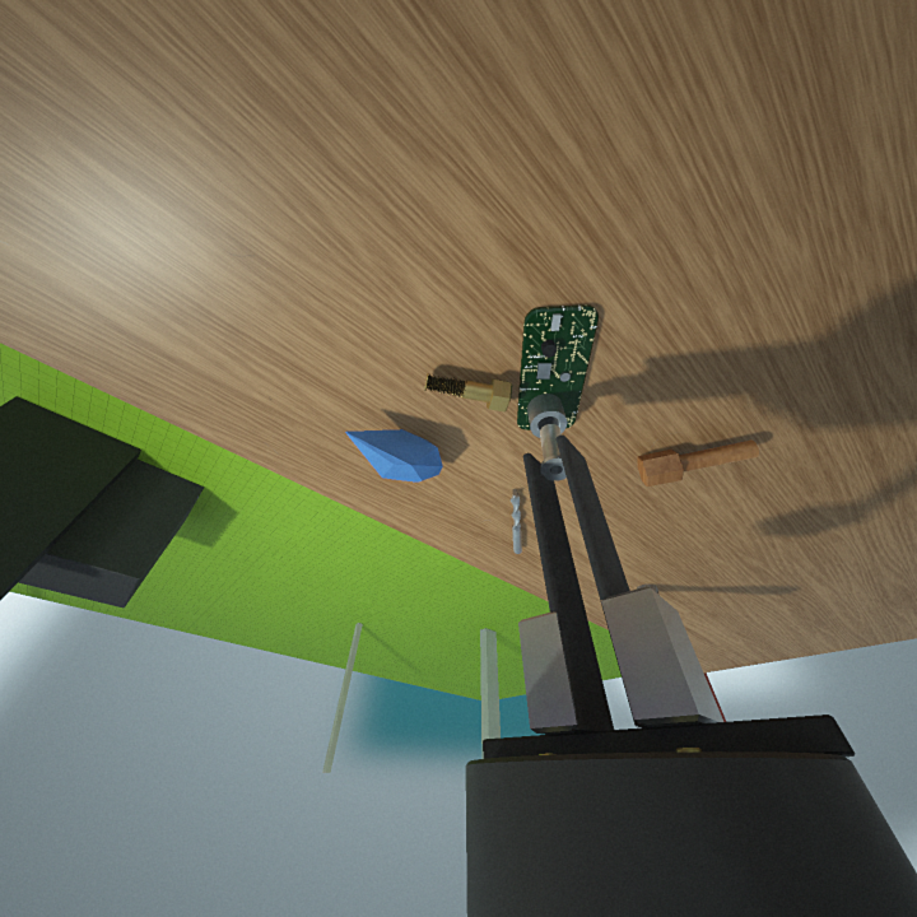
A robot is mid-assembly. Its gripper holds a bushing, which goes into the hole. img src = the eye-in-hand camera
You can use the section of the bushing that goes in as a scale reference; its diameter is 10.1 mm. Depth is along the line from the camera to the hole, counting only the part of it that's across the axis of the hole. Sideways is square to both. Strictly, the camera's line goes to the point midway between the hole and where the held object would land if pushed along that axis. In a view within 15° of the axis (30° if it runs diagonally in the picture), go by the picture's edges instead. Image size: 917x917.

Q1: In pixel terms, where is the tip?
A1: [550, 432]
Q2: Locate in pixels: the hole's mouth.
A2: [548, 425]
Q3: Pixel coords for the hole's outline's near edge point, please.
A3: [546, 417]
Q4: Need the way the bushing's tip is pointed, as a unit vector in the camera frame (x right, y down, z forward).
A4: [0.10, -0.65, 0.75]
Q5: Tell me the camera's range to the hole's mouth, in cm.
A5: 19.1 cm
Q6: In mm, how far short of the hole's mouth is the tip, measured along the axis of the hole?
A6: 11.1 mm
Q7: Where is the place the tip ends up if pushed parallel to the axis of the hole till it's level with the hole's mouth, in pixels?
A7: [546, 418]
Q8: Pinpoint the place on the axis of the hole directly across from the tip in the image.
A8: [551, 439]
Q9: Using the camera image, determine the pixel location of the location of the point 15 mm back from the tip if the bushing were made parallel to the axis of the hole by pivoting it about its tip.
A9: [555, 453]
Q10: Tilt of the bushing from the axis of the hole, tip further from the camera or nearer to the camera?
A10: Further
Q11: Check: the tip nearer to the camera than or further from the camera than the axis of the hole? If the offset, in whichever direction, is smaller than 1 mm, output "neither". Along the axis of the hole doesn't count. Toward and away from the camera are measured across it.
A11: Nearer
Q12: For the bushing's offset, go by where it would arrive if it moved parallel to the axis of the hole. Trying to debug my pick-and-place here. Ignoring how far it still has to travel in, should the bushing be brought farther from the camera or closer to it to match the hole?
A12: Farther
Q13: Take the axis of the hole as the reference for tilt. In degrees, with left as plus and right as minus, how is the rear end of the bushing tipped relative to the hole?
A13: +2°
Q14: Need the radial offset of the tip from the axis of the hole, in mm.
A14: 5.1
